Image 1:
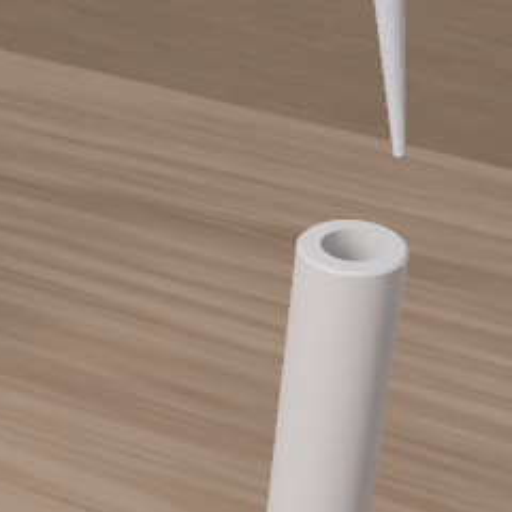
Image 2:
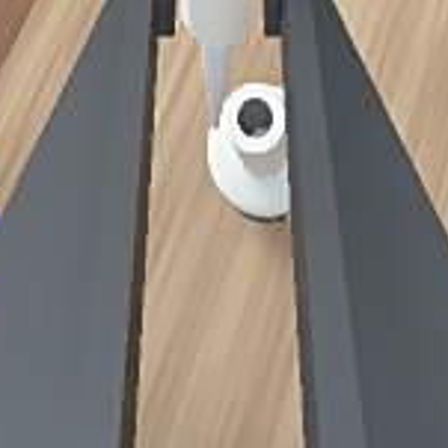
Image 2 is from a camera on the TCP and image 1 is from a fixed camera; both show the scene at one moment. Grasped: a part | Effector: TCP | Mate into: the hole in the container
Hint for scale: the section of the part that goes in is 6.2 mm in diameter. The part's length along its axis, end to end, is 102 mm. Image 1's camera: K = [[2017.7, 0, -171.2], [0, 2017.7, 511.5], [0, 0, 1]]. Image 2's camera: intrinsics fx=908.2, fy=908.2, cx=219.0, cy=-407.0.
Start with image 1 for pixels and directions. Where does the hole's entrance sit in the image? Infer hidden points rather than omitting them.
(352, 245)
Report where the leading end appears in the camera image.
(399, 153)
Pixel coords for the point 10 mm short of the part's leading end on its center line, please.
(393, 62)
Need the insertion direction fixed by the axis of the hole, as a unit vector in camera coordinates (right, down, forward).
[0.04, 0.79, 0.61]
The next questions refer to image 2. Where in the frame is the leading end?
(216, 126)
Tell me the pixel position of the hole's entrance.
(255, 117)
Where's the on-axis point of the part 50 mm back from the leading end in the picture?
(217, 9)
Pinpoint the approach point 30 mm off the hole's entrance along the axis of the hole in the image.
(248, 93)
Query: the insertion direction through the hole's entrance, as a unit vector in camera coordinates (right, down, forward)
[0.07, 0.60, 0.80]
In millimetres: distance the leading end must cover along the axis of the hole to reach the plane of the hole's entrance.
14.8 mm
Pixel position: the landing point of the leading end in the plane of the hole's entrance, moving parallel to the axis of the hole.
(221, 135)
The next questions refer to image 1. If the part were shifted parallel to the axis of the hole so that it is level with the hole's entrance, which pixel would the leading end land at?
(382, 277)
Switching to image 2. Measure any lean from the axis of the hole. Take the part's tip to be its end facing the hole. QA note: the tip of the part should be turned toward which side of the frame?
Right
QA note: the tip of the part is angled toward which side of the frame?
Left
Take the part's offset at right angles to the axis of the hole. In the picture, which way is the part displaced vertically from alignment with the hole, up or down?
Down
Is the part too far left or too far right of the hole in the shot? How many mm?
Left, 6.5 mm
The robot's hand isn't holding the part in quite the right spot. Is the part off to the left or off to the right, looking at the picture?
It's off to the left.
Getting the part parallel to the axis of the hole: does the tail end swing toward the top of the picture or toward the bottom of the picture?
Down
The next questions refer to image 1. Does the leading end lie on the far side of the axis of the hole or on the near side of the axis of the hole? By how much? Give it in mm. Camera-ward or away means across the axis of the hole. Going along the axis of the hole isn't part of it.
Near side, 6.2 mm
